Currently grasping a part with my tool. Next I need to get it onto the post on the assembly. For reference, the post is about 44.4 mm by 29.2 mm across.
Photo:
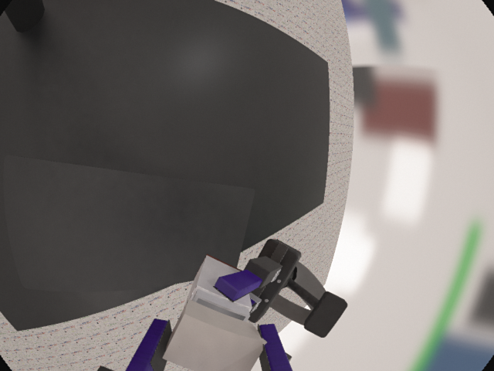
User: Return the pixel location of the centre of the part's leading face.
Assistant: [211, 331]

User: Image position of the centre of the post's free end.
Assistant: [215, 319]

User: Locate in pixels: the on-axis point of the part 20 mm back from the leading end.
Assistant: [213, 343]

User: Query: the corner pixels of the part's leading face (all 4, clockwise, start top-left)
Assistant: [188, 298], [252, 323], [233, 358], [170, 335]

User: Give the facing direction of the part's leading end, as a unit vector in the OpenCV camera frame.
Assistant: [-0.23, 0.34, 0.91]

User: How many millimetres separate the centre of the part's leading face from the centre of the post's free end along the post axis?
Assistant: 13 mm

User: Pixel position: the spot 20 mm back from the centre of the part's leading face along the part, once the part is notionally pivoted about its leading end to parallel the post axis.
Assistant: [209, 350]

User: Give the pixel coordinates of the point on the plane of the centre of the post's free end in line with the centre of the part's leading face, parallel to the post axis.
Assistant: [212, 321]

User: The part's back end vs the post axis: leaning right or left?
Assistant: Right

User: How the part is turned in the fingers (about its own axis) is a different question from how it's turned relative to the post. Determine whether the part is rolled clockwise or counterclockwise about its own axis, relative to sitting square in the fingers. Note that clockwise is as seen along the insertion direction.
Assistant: Clockwise

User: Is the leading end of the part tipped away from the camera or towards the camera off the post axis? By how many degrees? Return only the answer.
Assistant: 19° away

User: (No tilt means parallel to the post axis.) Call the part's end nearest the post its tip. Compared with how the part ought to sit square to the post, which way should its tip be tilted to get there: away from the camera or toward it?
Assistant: Toward it
